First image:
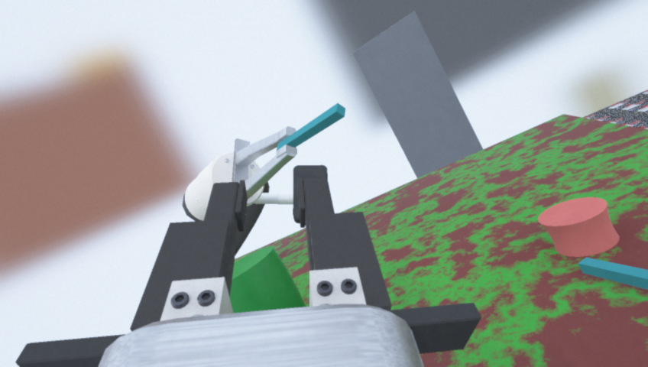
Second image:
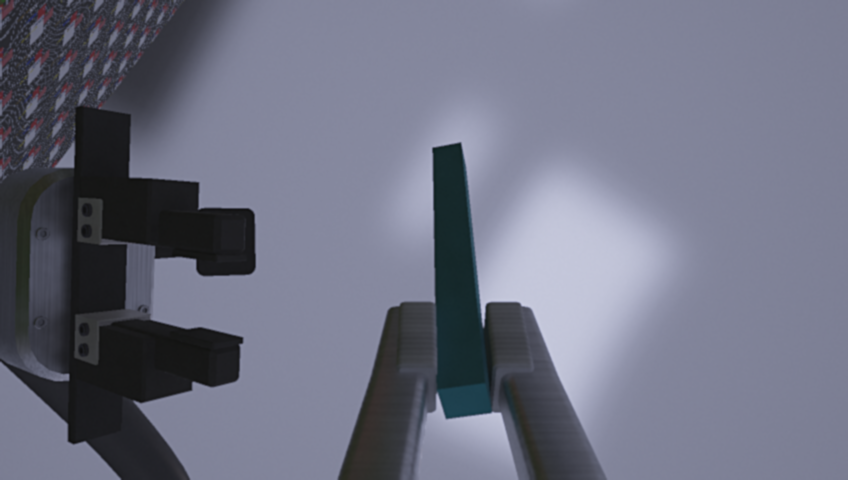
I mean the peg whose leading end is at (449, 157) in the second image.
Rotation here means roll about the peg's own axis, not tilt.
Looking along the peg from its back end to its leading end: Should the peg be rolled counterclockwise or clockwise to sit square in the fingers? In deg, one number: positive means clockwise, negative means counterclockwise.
12

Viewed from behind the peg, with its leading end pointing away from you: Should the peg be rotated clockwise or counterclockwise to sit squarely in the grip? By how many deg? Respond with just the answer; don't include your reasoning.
12° clockwise
